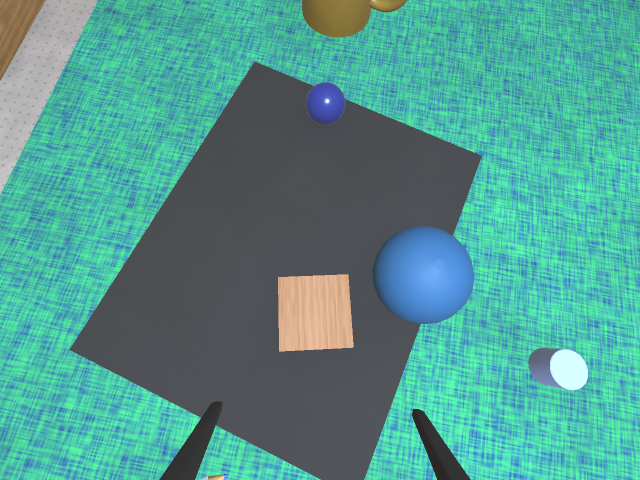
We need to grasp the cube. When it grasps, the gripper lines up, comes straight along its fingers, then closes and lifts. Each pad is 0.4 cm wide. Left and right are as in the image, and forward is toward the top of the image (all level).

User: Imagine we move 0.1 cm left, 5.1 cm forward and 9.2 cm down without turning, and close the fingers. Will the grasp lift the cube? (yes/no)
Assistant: yes
